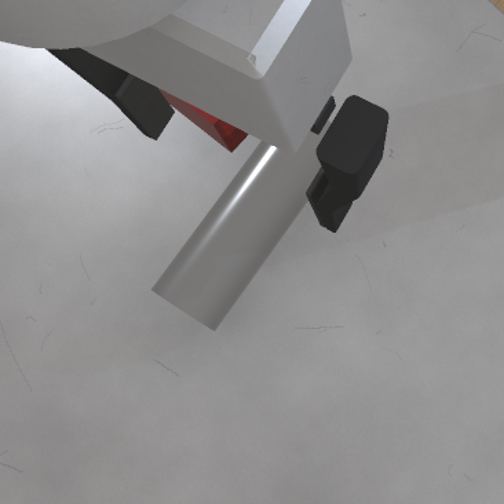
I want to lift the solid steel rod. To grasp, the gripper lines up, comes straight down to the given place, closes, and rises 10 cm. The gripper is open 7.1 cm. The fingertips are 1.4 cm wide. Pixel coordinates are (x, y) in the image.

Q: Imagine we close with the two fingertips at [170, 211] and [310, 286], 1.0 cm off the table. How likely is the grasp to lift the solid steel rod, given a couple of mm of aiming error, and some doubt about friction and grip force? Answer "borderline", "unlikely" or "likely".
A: likely
